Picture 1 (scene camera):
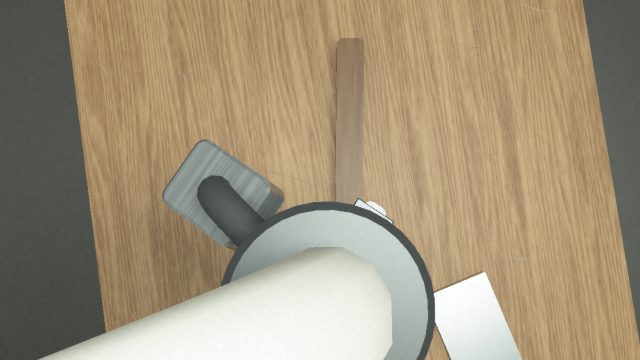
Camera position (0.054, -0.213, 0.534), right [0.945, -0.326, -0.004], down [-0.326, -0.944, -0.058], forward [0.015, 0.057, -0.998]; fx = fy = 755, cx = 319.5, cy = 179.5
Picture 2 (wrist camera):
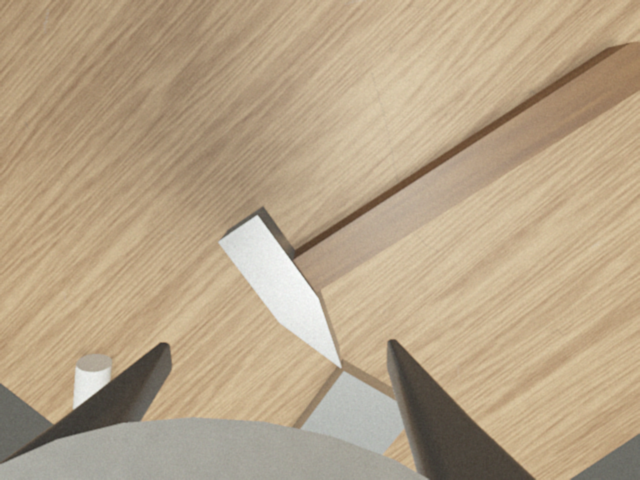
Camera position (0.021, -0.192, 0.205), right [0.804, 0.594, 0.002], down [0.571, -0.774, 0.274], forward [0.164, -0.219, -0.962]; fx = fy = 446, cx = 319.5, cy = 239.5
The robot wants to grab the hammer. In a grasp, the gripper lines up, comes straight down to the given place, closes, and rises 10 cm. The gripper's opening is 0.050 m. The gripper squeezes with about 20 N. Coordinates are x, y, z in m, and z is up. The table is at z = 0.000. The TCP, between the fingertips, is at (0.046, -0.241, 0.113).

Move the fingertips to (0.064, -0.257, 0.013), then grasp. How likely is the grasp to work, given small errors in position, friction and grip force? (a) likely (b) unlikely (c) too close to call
c

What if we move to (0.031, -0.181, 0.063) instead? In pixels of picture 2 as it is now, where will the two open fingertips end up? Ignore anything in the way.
(283, 105) and (446, 103)

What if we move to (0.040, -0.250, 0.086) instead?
(168, 318) and (338, 316)

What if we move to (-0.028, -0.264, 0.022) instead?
(57, 186) and (178, 185)

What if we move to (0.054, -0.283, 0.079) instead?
(160, 404) and (311, 402)

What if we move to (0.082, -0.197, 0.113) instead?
(412, 302) and (635, 300)

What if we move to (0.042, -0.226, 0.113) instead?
(191, 300) and (414, 297)

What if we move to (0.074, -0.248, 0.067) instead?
(273, 342) and (418, 341)

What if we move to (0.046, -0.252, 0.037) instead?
(216, 276) and (341, 275)
